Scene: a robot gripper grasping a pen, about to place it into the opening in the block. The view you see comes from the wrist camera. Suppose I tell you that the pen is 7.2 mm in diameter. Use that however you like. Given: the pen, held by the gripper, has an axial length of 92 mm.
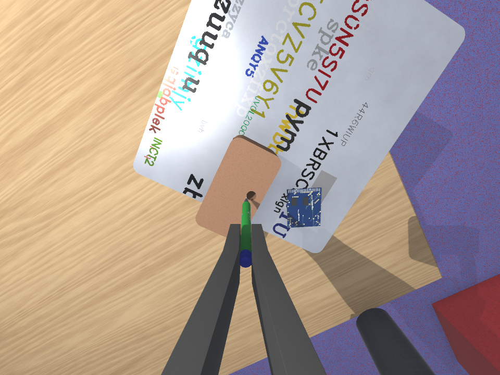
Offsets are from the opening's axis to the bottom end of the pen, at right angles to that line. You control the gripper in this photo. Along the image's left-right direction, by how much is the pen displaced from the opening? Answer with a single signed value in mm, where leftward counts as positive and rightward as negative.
+4.8 mm

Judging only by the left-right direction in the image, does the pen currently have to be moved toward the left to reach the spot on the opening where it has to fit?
No

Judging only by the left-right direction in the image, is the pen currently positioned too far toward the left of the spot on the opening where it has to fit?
Yes

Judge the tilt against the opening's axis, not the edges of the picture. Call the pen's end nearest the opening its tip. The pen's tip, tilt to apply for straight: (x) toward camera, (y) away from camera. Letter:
y
